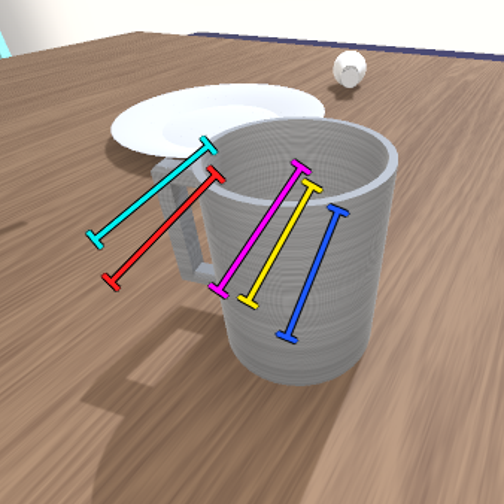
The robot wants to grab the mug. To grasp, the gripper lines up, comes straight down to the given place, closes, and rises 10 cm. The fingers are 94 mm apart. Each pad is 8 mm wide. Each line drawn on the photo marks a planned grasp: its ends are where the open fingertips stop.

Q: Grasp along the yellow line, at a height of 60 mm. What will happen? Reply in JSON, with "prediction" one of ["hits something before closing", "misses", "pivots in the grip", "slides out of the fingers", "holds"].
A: {"prediction": "holds"}
